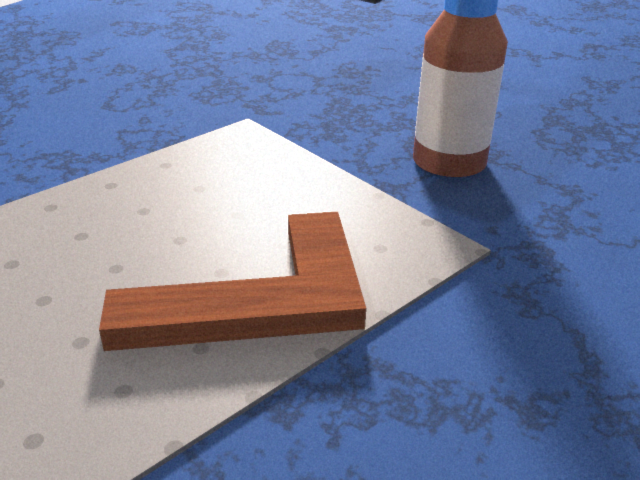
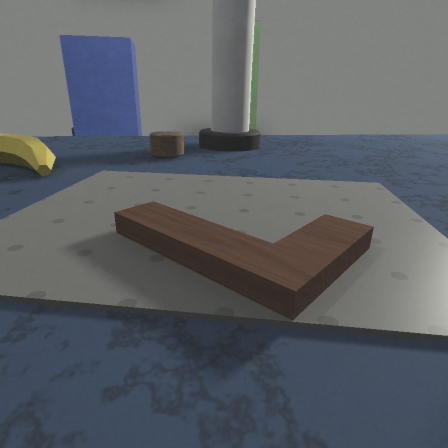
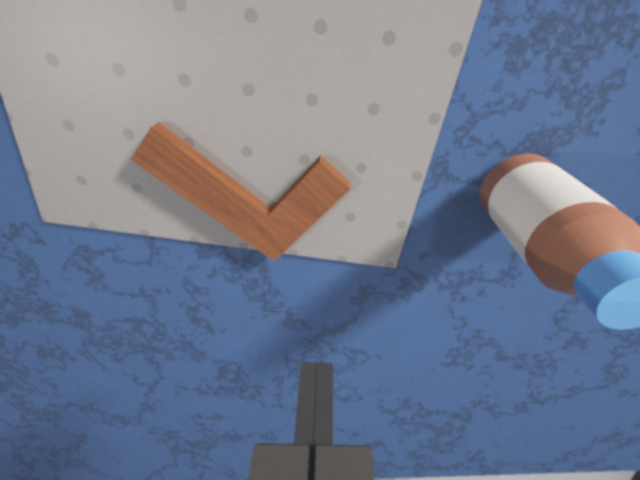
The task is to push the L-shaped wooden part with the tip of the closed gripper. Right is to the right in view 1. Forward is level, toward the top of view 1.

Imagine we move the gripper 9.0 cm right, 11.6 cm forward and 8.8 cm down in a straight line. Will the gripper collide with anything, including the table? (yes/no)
yes
